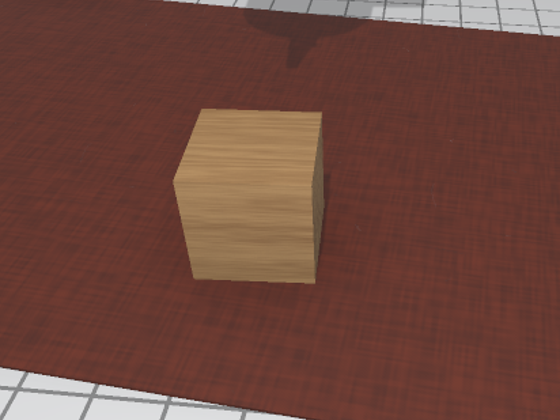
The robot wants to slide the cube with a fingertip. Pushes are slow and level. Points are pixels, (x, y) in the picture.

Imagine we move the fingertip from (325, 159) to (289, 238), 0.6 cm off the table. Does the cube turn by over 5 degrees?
Yes
